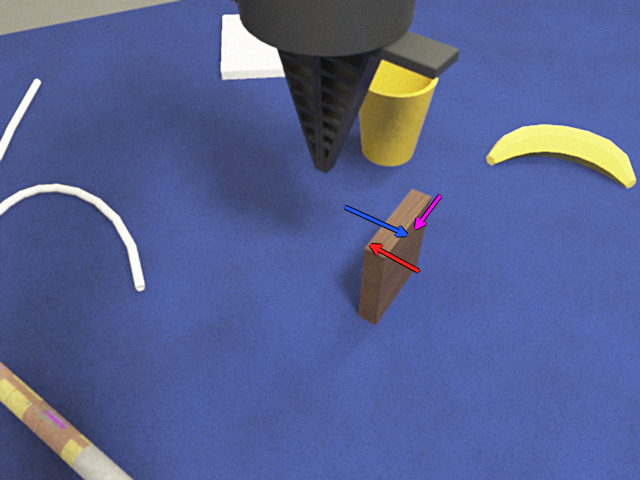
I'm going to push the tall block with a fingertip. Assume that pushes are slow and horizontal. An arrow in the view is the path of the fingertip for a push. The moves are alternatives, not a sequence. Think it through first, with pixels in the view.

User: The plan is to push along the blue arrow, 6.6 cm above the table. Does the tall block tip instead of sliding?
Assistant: Center of mass: (393, 258)
Path: (345, 207) to (405, 234)
The push is 6.6 cm up, and the edge of the base is 0.7 cm past the center of mass.
Tipping takes table friction over about 0.1, and most tables have more.
Answer: Yes.

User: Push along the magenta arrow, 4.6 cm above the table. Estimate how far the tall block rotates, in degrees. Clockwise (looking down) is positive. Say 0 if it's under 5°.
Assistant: Center of mass: (393, 258)
Path: (439, 196) to (416, 227)
Looking along the push, its line passes 0.3 cm left of the center of mass.
That leaves almost no lever to turn it.
Answer: 0
